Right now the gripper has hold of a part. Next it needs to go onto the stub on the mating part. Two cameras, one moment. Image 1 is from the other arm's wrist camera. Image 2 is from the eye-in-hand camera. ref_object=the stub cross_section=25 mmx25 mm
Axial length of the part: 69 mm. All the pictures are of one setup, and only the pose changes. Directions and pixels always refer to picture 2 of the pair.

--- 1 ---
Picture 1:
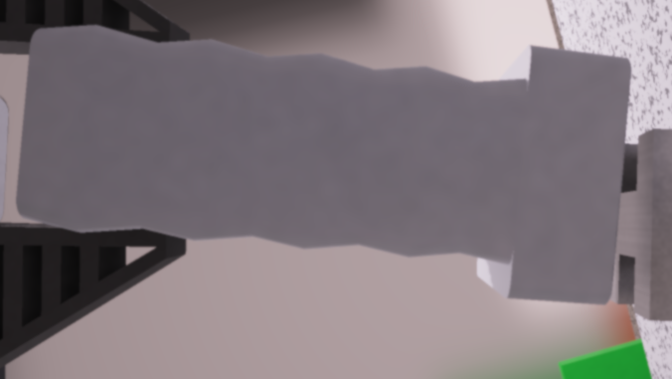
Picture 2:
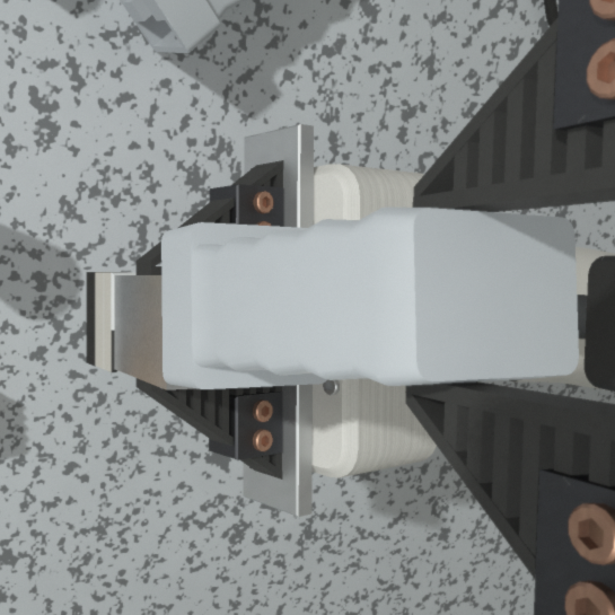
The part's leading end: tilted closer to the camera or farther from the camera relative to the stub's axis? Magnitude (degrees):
Closer, 5 degrees
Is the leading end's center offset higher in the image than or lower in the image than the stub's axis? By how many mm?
Higher, 5 mm
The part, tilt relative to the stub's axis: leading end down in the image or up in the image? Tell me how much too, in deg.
Down, 4 degrees
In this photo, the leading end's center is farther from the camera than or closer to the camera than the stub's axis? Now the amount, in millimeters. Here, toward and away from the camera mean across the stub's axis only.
Closer, 1 mm
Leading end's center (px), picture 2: (228, 307)
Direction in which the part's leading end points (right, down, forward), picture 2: [-0.40, 0.04, 0.91]

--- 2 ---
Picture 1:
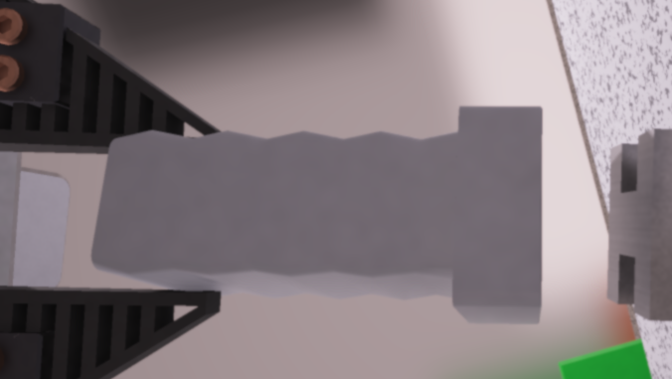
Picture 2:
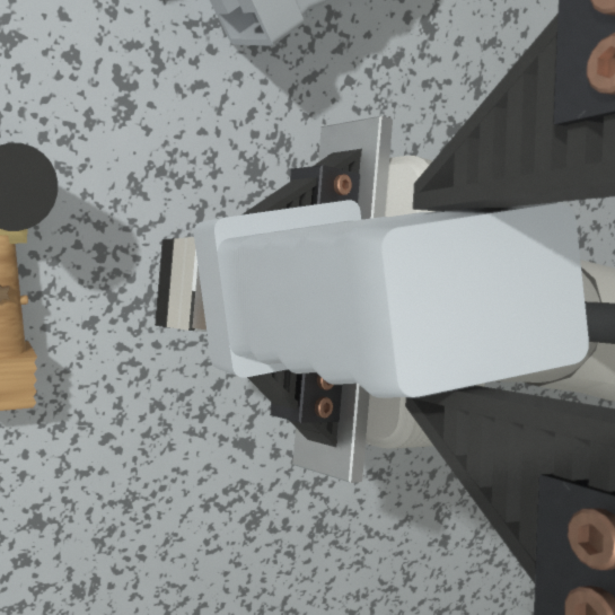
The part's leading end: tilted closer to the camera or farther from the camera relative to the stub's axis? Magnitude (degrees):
Farther, 6 degrees
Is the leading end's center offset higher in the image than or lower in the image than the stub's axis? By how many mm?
Higher, 1 mm
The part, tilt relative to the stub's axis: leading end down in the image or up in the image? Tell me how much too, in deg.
Up, 1 degree
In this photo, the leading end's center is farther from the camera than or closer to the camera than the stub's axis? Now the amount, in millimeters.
Closer, 18 mm
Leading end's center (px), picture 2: (270, 286)
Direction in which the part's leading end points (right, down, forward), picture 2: [-0.24, -0.03, 0.97]

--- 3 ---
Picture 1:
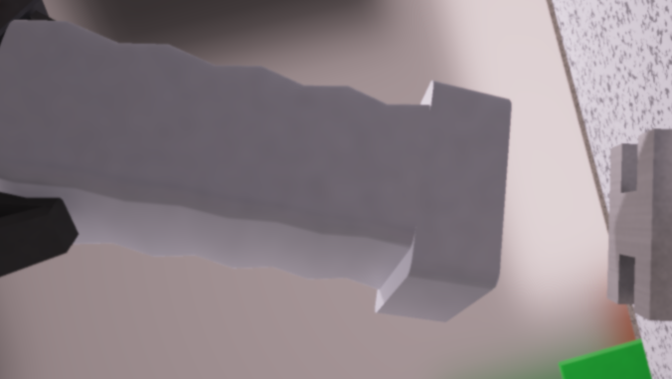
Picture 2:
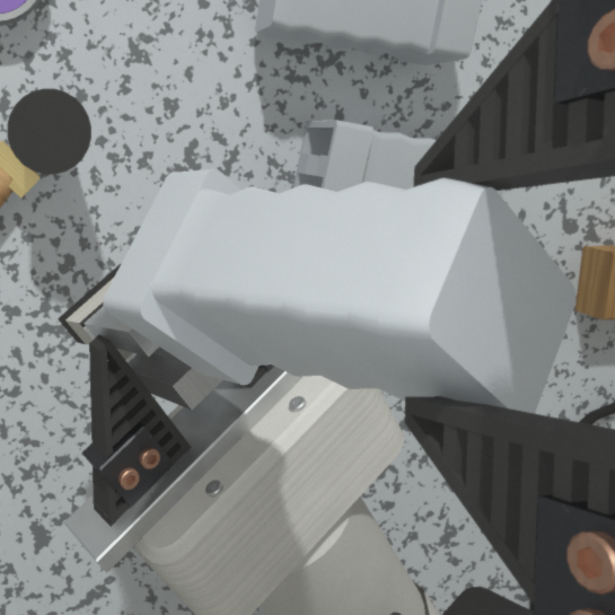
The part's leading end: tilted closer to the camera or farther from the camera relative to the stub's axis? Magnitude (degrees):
Closer, 15 degrees
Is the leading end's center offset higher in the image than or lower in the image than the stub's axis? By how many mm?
Higher, 13 mm
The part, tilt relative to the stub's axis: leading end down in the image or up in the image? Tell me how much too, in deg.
Up, 3 degrees
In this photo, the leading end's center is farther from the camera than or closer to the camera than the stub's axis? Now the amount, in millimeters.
Closer, 13 mm
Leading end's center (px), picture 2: (189, 276)
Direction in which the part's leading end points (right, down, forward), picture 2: [-0.55, -0.09, 0.83]

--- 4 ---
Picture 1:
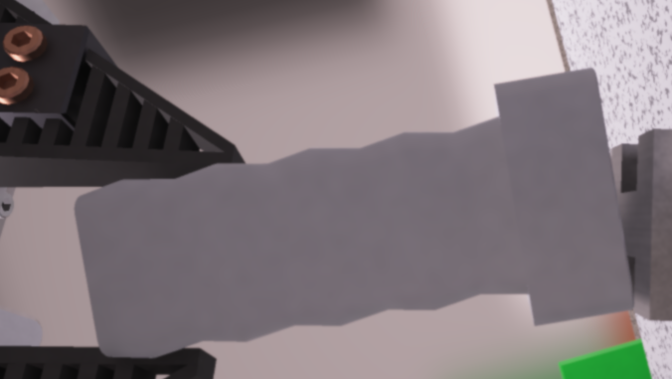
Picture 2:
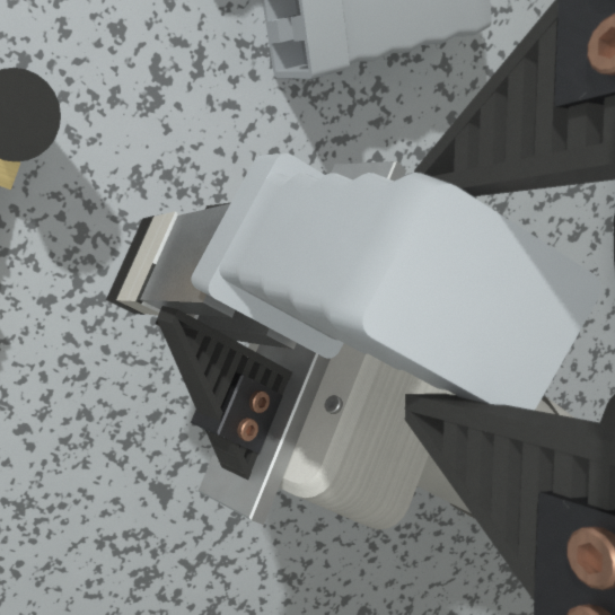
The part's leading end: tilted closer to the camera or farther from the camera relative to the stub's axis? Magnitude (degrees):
Farther, 9 degrees
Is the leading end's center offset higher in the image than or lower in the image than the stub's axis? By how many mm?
Higher, 5 mm
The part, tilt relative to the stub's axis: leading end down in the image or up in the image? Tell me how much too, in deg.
Up, 8 degrees
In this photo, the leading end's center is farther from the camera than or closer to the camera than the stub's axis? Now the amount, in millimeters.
Farther, 1 mm
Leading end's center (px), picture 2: (283, 252)
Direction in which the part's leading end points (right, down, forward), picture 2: [-0.19, -0.15, 0.97]

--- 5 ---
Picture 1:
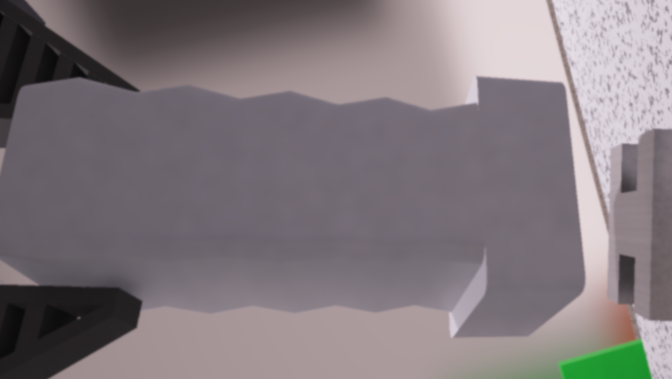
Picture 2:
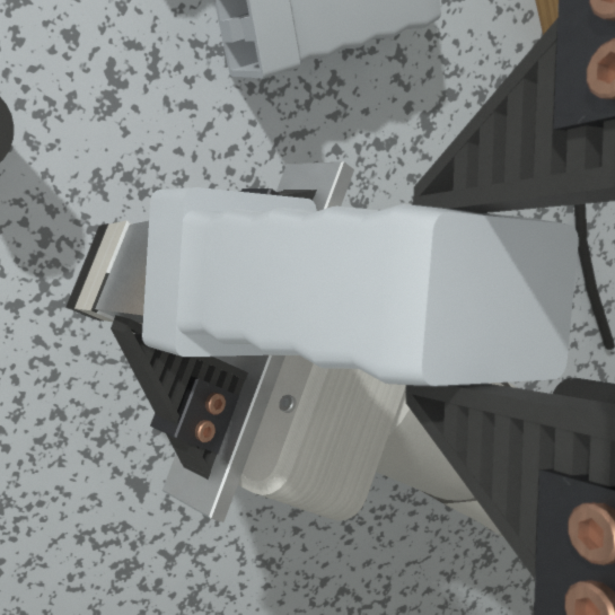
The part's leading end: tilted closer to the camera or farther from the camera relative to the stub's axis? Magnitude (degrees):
Closer, 8 degrees
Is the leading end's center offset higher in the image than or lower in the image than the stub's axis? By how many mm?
Higher, 3 mm
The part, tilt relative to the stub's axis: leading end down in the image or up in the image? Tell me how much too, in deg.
Up, 4 degrees
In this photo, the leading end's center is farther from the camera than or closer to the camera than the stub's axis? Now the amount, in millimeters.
Closer, 6 mm
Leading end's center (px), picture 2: (211, 271)
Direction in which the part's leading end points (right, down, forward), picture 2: [-0.47, -0.08, 0.88]

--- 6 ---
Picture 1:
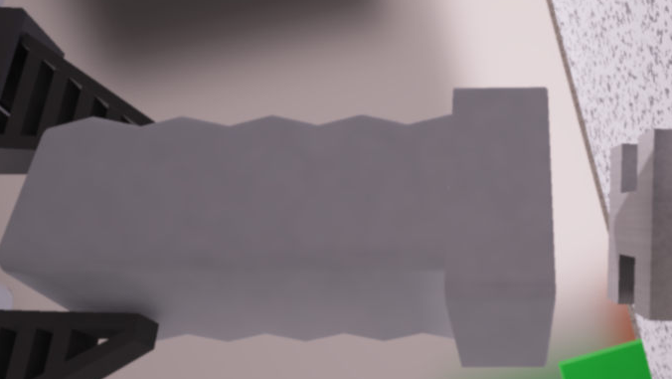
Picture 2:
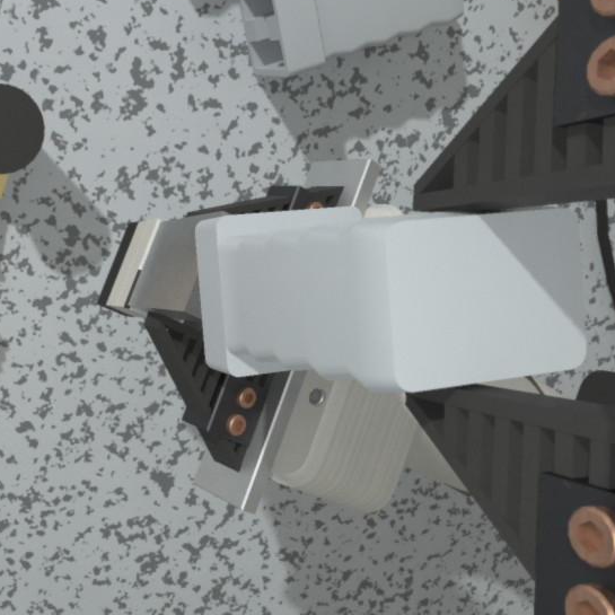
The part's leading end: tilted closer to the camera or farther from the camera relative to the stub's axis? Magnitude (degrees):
Farther, 5 degrees
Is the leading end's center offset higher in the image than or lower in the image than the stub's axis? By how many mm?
Lower, 2 mm
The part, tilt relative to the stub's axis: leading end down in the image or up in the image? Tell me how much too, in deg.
0 degrees
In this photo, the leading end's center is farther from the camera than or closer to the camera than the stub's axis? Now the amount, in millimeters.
Closer, 1 mm
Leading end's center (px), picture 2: (268, 288)
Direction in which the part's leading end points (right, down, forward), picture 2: [-0.24, -0.02, 0.97]
